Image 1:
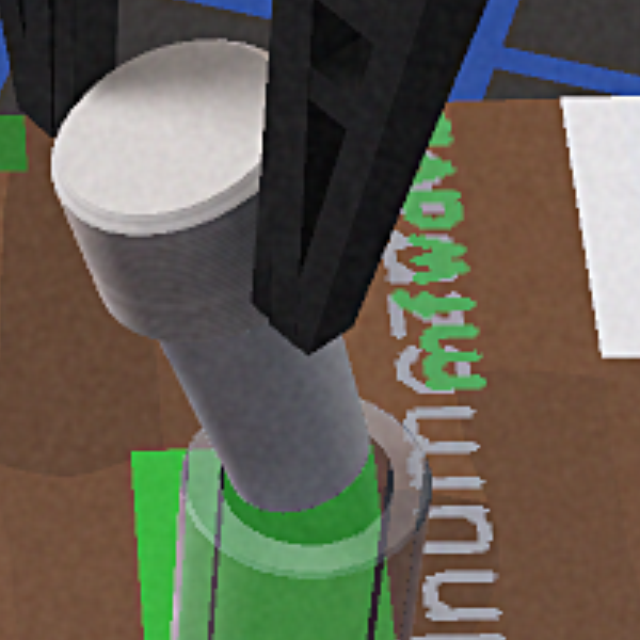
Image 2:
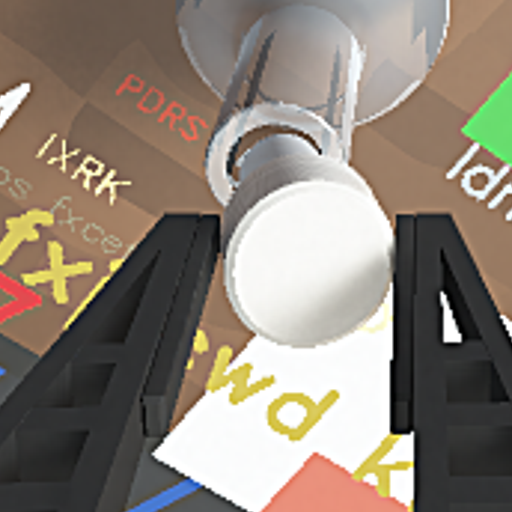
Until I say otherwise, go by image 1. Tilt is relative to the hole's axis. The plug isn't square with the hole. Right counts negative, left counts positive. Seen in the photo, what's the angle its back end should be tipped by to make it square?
-18.0°
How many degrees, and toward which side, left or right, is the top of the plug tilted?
18.0 degrees, left
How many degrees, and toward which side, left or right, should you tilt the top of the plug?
18.0 degrees, right
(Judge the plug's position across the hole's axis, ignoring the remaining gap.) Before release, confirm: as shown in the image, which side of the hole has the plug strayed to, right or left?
Left
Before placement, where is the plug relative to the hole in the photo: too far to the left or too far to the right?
It's too far to the left.
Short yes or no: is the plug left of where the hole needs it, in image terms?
Yes
